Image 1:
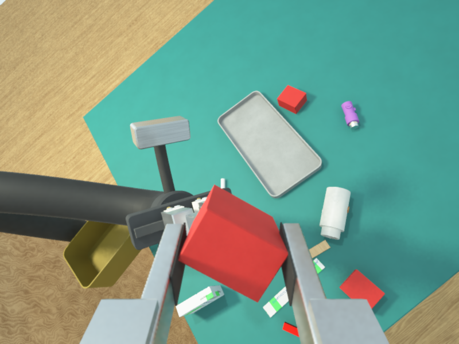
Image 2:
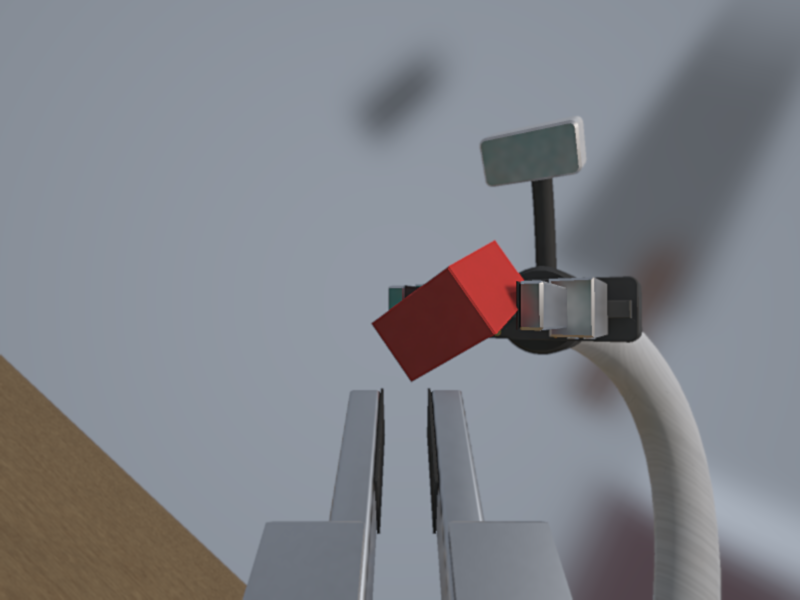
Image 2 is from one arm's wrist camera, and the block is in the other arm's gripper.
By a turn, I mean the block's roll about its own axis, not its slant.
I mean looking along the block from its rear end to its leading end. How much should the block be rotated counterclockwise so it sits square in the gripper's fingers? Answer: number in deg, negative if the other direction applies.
30
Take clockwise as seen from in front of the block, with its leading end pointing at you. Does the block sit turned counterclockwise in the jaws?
Yes
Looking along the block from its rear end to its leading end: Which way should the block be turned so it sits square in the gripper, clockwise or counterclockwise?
Counterclockwise
